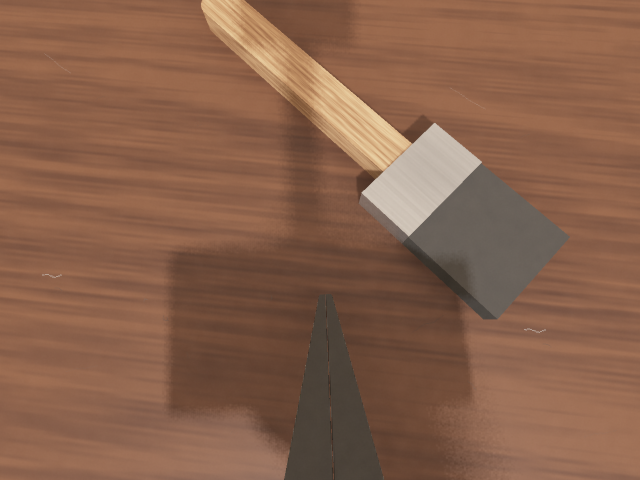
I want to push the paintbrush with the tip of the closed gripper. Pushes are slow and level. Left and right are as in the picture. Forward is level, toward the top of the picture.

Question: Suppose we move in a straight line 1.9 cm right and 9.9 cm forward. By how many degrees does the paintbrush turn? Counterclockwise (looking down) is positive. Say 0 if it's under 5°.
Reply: -18

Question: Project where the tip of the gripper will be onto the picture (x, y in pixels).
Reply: (364, 86)
